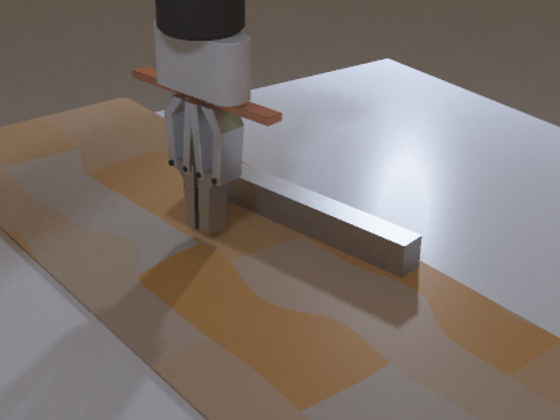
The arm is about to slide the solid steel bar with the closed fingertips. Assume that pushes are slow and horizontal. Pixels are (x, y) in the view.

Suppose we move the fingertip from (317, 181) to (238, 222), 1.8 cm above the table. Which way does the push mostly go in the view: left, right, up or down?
left

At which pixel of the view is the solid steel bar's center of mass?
(299, 208)

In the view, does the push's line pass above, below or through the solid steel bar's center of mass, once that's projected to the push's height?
Above it

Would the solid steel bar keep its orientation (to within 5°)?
No
